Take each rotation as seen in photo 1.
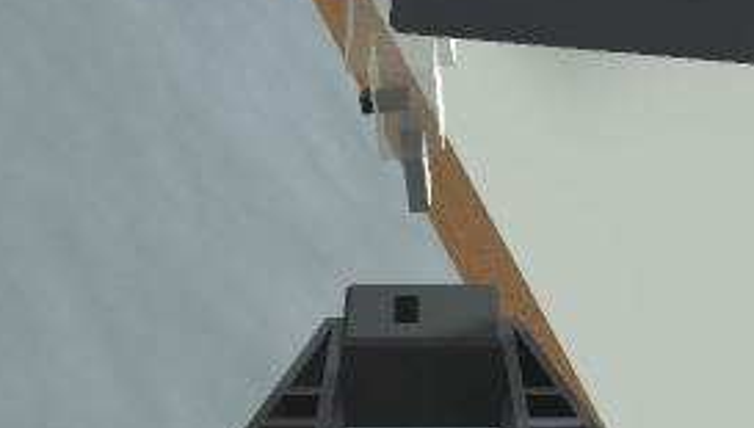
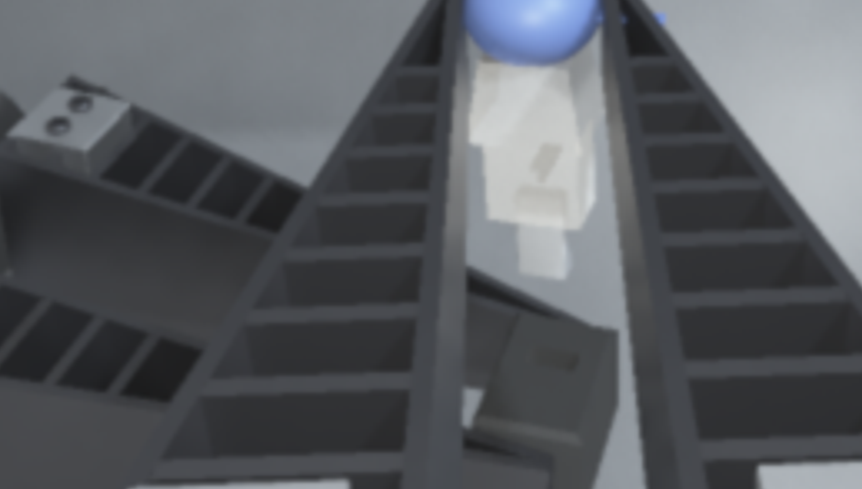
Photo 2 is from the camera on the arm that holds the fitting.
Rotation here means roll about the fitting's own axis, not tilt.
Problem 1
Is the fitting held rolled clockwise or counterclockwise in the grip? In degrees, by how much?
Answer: Clockwise, 18°

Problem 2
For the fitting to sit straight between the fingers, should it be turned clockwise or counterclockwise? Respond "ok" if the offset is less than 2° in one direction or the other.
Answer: Counterclockwise
